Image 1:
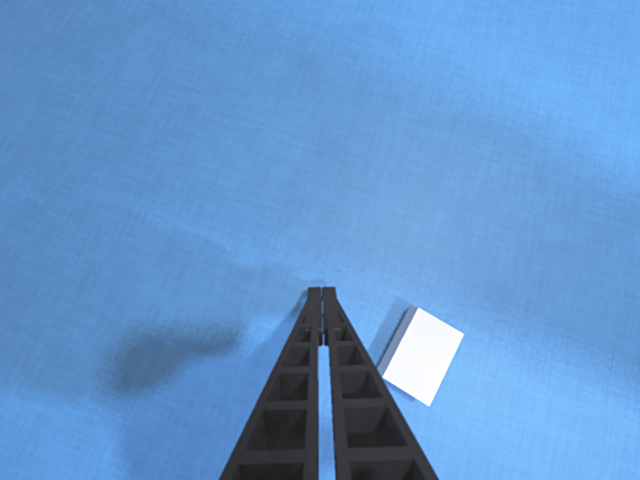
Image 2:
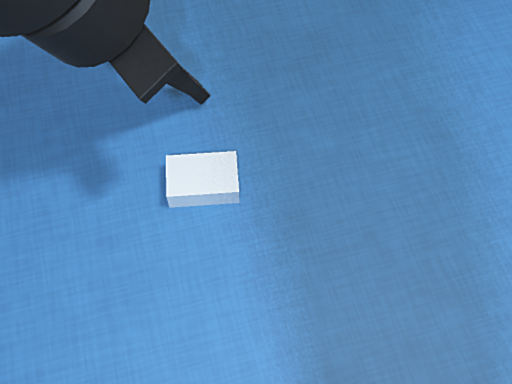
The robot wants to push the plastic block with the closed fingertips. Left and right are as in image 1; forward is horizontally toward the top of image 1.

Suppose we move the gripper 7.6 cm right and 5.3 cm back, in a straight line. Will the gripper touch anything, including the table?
Yes

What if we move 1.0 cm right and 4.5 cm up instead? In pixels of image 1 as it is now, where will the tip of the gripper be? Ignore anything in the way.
(346, 296)

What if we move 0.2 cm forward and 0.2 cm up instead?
(321, 290)

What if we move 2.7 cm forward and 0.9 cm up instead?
(321, 243)

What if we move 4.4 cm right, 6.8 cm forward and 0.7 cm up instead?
(397, 175)
